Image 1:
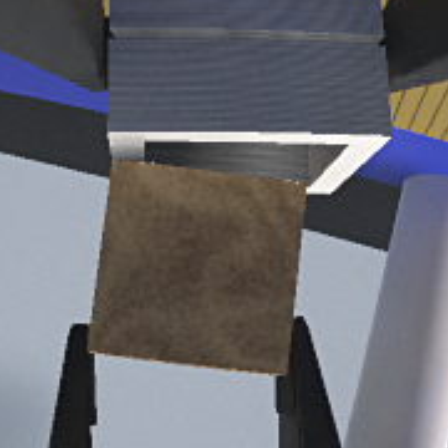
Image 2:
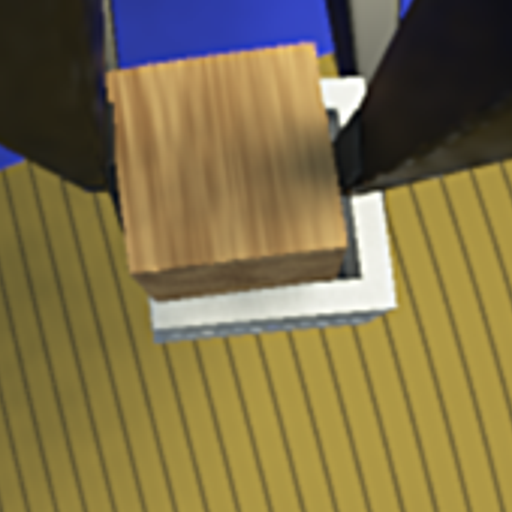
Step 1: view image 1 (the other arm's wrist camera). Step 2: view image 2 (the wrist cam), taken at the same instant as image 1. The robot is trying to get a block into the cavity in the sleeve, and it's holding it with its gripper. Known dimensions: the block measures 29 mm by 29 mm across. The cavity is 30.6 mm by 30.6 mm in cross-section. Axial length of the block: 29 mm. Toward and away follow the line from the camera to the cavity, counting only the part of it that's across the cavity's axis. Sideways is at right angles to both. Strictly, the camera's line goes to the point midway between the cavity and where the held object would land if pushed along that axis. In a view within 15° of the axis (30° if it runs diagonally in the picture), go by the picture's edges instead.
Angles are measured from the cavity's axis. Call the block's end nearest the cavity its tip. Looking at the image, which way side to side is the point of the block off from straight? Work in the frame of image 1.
Right
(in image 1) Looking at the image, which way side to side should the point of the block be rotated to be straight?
Left
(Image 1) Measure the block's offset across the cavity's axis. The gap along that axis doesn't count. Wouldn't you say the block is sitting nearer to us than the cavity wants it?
No
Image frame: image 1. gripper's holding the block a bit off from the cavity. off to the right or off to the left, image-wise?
to the left
